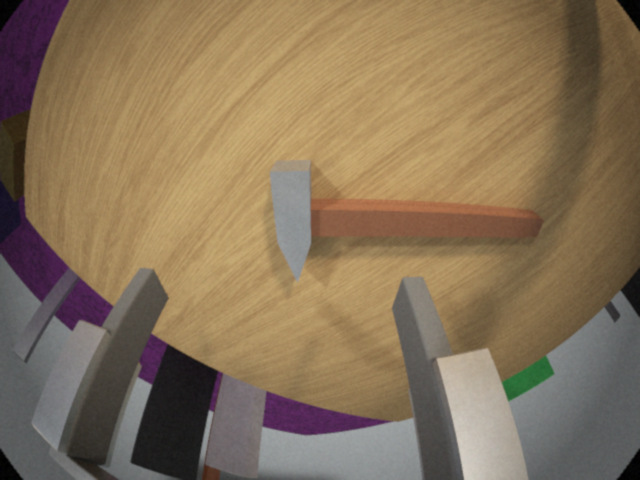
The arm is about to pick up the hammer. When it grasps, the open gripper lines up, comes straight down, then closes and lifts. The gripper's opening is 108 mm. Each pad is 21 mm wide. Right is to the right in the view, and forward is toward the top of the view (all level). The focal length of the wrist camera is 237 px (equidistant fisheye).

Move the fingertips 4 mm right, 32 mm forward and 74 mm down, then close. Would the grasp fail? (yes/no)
no

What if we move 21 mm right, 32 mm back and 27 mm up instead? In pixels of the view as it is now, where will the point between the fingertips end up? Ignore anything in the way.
[319, 381]

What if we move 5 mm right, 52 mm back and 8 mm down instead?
[292, 338]

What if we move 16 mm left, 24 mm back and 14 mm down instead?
[250, 301]

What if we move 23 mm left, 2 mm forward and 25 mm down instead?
[232, 250]
